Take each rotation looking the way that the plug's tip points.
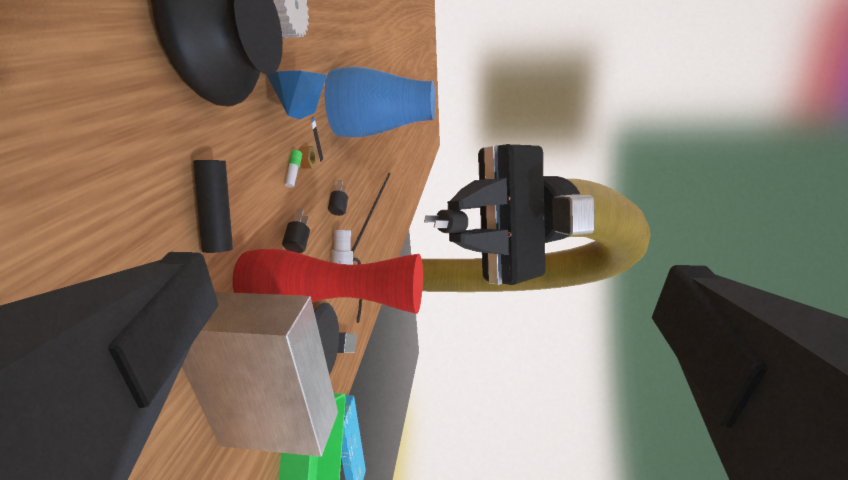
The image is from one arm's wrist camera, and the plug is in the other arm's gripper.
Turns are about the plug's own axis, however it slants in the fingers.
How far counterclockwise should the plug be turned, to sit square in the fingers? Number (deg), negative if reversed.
-19
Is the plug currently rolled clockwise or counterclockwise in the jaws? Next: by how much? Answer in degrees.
19° counterclockwise
